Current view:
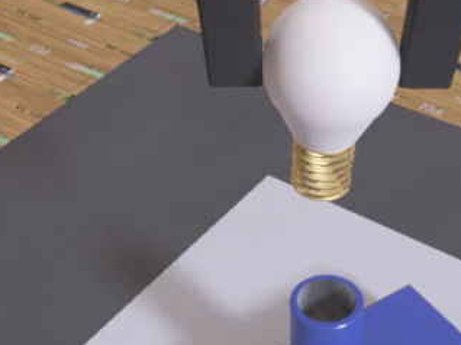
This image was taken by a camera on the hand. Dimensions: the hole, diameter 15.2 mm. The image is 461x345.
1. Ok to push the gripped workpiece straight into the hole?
Not yet. Swing the gripped workpiece's tail end 2° left, pivoting on its lower end. Move the gripped workpiece 2.7 mm right and 4.1 mm towards the camera. Then push it straight in.
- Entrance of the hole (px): (326, 300)
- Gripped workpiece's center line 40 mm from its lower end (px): (334, 23)
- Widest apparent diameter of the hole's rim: 59 px
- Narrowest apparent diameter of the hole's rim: 44 px
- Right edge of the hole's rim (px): (356, 301)
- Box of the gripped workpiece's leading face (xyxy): [291, 164, 349, 202]
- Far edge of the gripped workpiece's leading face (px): (321, 164)
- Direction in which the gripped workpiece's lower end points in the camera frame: [-0.06, 0.69, 0.73]
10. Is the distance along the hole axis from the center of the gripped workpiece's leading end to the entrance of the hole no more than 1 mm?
No
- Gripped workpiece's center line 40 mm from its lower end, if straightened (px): (325, 24)
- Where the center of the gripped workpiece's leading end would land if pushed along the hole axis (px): (316, 288)
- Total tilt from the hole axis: 3°
